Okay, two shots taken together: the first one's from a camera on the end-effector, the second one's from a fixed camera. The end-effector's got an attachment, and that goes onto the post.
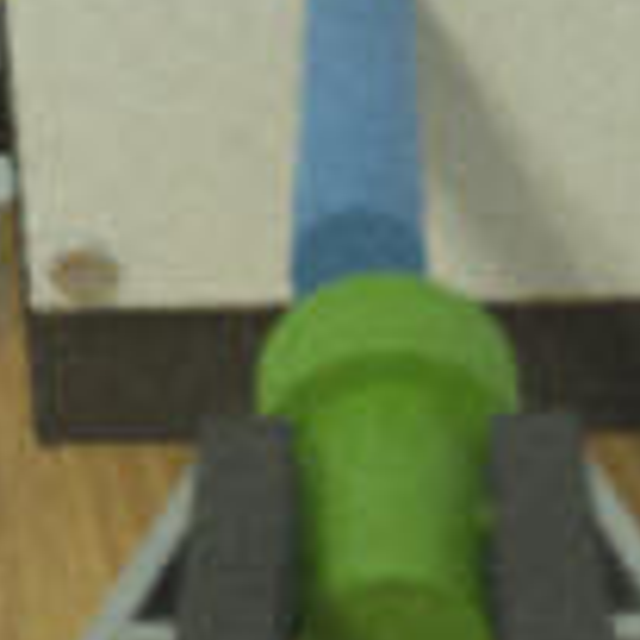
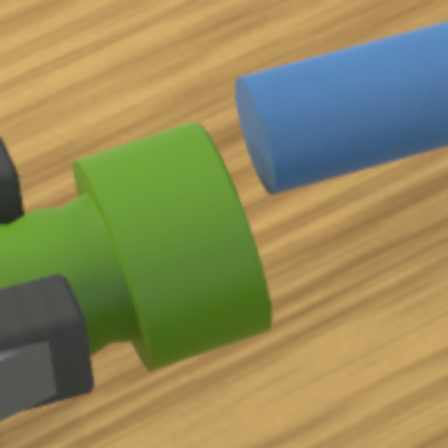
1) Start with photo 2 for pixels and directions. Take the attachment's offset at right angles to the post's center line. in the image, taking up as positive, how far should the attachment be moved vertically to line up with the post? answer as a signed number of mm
+6.8 mm
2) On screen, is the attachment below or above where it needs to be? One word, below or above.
below
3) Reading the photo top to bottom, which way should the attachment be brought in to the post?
Toward the top
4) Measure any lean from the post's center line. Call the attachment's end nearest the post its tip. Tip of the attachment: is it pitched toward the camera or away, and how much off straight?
Toward, 2.1°
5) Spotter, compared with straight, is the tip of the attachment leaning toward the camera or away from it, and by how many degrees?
Toward the camera, 2.1°
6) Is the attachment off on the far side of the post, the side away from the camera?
Yes
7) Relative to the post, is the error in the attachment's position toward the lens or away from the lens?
Away from the lens
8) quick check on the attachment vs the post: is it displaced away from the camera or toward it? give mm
away from the camera, 3.5 mm
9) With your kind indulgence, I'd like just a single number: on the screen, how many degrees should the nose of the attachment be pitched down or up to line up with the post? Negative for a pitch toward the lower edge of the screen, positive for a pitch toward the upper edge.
-3.0°
